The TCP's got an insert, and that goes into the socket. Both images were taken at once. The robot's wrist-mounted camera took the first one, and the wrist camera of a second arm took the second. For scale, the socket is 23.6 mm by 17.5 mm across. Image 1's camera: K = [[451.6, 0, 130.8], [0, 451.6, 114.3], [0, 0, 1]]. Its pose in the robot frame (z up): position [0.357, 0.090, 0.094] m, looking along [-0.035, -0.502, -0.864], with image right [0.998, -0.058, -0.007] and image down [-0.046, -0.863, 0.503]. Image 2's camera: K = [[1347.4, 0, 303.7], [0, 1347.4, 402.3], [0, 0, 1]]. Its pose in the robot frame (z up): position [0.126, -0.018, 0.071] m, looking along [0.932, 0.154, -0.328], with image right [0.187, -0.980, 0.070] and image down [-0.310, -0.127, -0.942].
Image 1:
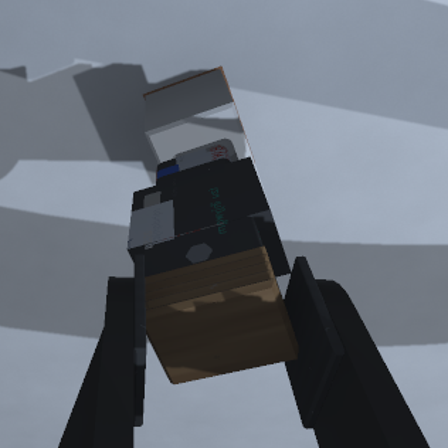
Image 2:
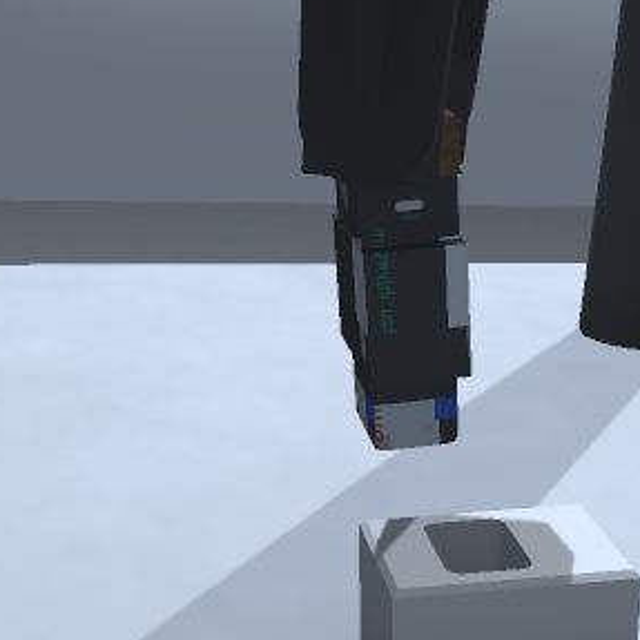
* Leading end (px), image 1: [197, 174]
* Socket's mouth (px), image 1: [206, 165]
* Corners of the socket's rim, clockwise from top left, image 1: [169, 156], [230, 136], [243, 174], [184, 192]
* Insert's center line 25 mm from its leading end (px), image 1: [204, 223]
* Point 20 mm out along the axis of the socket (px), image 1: [213, 196]
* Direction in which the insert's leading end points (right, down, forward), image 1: [0.07, -0.38, 0.92]
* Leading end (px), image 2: [406, 426]
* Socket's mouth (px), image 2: [476, 545]
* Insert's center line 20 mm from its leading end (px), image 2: [401, 328]
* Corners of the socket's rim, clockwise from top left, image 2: [420, 524], [501, 517], [535, 567], [448, 575]
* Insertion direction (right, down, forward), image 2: [0.02, 0.94, 0.34]
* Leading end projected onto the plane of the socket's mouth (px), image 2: [404, 553]
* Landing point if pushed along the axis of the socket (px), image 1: [190, 133]
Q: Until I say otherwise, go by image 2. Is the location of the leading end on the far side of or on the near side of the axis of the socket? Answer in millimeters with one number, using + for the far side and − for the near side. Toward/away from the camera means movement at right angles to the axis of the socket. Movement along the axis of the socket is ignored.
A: -4.9
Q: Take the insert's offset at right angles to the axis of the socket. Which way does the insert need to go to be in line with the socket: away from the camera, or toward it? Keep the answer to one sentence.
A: It needs to go away from the camera.
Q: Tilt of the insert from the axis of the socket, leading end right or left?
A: Right
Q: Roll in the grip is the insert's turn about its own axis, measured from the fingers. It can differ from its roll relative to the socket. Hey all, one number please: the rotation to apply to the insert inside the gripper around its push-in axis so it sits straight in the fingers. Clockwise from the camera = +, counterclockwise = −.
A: 22°
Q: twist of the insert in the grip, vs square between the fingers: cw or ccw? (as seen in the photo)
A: ccw
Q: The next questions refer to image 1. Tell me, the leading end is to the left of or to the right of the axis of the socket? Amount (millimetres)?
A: 3.7 mm left
